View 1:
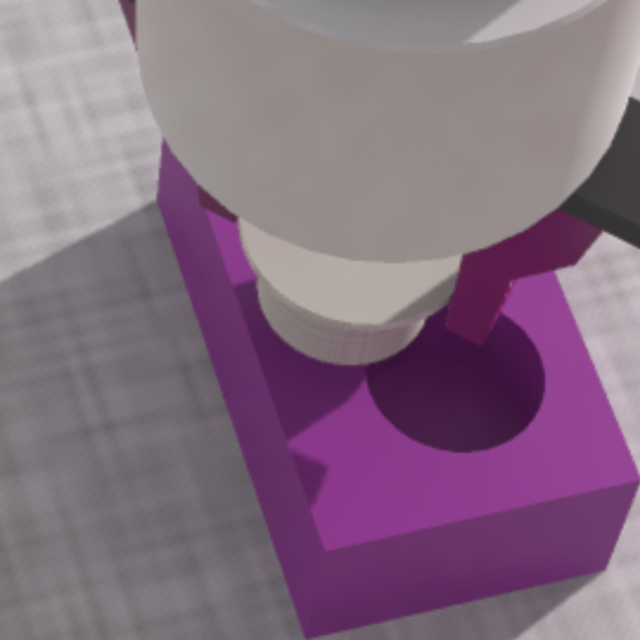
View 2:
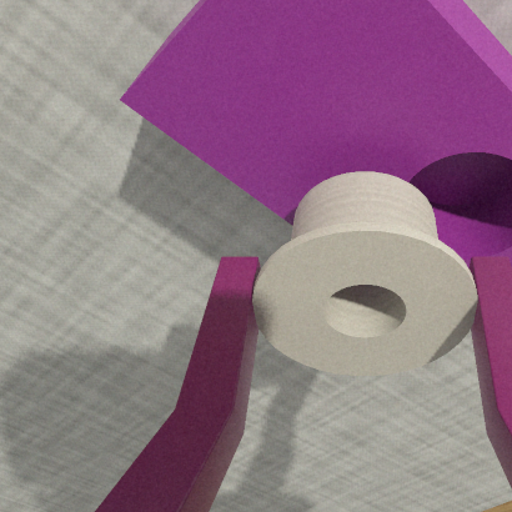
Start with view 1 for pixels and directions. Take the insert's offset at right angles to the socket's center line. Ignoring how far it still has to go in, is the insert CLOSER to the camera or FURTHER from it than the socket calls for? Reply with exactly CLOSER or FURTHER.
FURTHER
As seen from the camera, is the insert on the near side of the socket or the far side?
far
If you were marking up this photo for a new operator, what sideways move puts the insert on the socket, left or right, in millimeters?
Right, 21.4 mm
